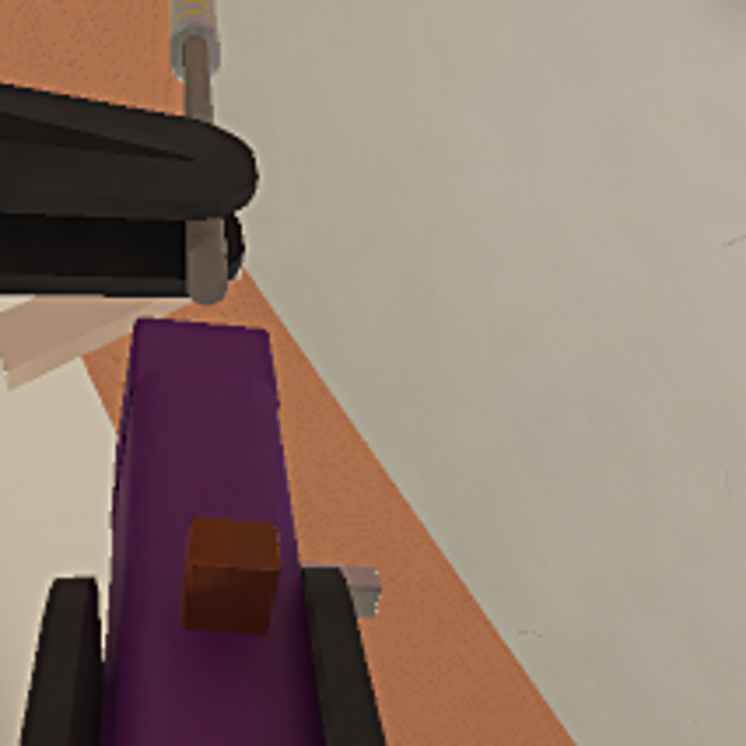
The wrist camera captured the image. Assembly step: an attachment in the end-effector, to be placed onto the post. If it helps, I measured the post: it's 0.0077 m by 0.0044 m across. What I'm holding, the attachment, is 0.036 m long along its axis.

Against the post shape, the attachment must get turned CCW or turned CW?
CCW
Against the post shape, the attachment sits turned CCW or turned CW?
CW
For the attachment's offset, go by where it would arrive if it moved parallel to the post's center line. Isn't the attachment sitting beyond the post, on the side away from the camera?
Yes
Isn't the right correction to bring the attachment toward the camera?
Yes
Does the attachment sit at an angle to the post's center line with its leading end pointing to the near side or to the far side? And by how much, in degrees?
near side, 1°
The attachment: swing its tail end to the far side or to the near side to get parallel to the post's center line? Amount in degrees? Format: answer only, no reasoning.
near side, 1°
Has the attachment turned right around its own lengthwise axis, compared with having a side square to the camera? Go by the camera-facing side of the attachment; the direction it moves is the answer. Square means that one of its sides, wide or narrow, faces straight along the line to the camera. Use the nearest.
yes
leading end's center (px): (191, 391)
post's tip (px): (207, 275)
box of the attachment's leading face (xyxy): [114, 313, 270, 464]
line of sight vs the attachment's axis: 43°
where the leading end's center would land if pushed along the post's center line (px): (189, 289)
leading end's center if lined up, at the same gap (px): (212, 375)
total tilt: 1°
